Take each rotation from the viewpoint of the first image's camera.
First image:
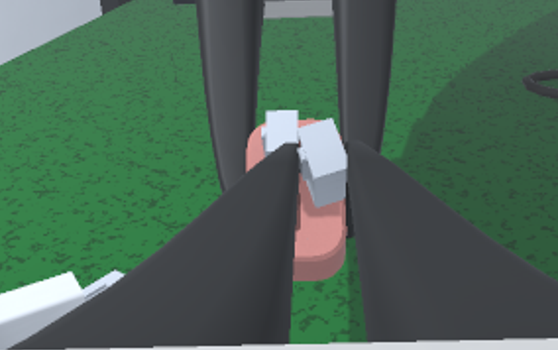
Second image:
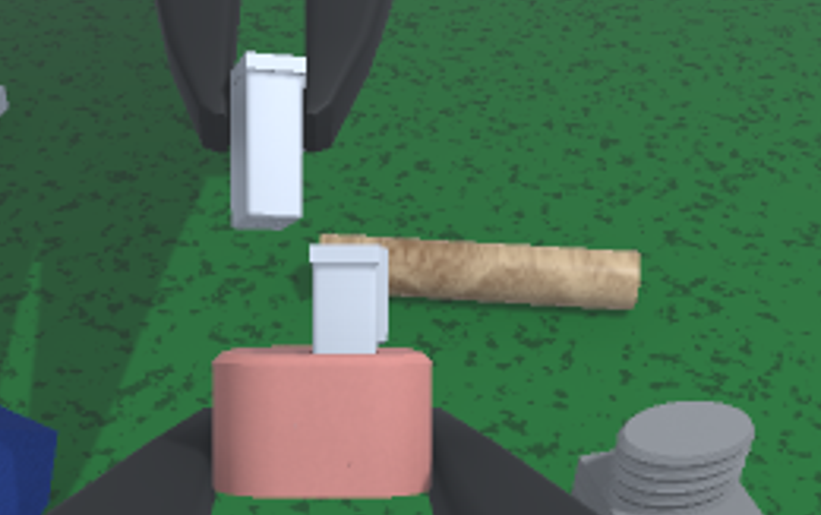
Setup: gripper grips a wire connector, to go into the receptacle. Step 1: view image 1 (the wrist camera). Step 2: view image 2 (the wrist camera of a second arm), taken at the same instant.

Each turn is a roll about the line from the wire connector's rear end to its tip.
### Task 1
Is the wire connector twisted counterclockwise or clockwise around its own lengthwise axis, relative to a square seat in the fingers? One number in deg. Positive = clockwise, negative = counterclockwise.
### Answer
-17
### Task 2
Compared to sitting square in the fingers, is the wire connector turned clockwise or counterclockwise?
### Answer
Counterclockwise
